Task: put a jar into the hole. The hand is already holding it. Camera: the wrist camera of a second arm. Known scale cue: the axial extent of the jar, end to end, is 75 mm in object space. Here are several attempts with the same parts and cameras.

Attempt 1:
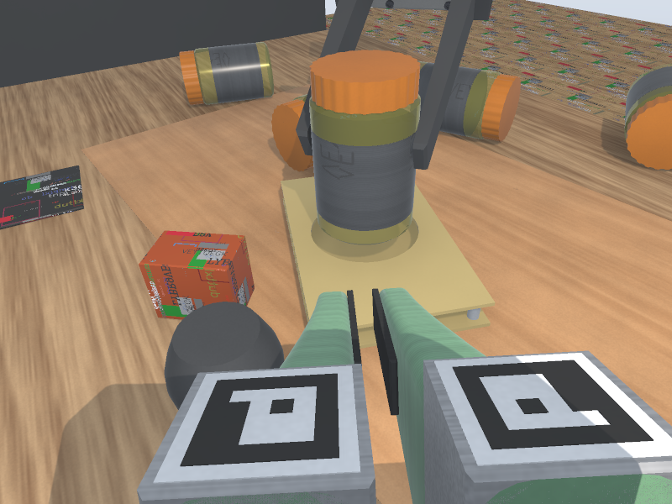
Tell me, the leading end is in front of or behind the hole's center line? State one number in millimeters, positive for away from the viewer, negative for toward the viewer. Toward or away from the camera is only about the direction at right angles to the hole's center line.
0.0

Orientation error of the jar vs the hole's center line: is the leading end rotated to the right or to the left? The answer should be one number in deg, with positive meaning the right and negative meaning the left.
0

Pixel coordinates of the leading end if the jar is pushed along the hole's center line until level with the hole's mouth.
(364, 228)

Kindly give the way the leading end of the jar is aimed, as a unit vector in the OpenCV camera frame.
[0.04, 0.80, 0.60]

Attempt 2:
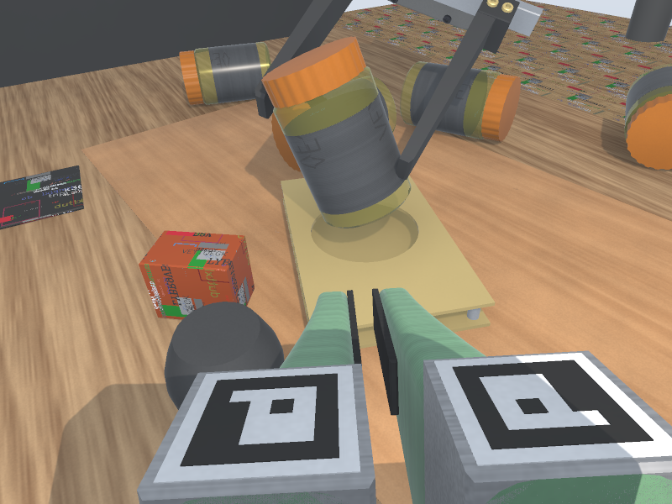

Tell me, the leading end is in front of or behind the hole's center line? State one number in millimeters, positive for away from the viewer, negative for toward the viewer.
8.1

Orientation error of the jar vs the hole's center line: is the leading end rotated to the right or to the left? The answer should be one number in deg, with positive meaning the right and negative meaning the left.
20

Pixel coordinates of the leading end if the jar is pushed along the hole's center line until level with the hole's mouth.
(367, 219)

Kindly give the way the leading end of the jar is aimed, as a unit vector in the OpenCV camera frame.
[0.38, 0.80, 0.47]

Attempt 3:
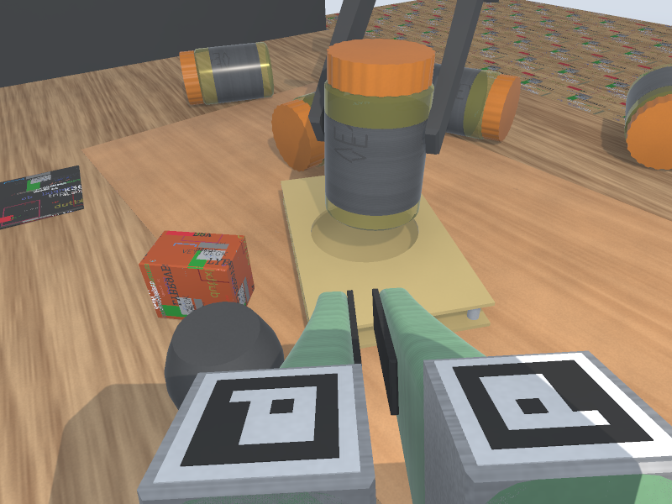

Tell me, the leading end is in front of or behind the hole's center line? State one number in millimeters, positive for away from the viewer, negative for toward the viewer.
5.7

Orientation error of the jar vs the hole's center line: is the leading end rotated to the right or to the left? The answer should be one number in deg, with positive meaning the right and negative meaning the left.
-2

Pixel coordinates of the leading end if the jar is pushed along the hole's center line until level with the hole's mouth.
(371, 222)

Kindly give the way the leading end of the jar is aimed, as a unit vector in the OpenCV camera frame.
[0.00, 0.82, 0.58]

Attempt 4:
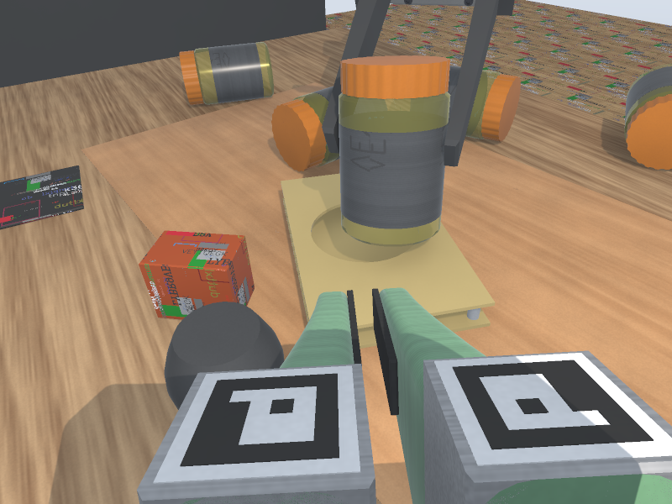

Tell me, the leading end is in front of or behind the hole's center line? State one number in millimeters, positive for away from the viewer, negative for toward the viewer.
-8.7

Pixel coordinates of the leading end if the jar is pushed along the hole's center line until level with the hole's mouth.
(389, 239)

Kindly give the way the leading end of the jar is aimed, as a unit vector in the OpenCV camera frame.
[0.03, 0.90, 0.44]

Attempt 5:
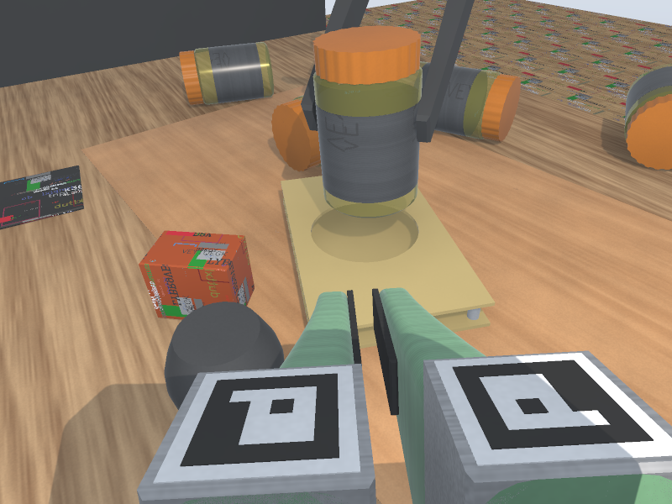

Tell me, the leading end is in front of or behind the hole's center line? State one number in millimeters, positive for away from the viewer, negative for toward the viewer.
10.9

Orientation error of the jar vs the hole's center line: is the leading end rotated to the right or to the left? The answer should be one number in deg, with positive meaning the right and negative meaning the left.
2

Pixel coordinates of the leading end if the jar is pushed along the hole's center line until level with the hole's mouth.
(370, 216)

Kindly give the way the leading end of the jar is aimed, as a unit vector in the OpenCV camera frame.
[0.07, 0.80, 0.59]

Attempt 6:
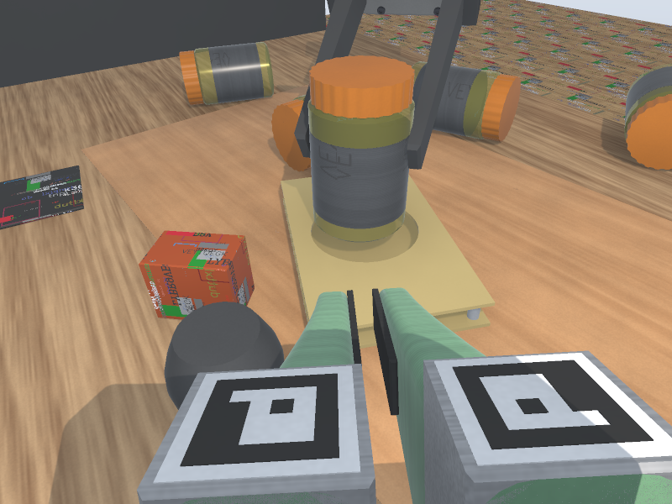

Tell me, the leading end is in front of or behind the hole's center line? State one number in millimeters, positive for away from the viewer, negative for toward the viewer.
8.6

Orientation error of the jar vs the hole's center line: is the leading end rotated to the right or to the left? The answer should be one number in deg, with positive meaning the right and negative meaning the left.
-1

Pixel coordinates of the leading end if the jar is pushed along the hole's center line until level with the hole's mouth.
(358, 219)

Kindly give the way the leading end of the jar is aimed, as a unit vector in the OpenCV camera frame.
[0.02, 0.79, 0.61]
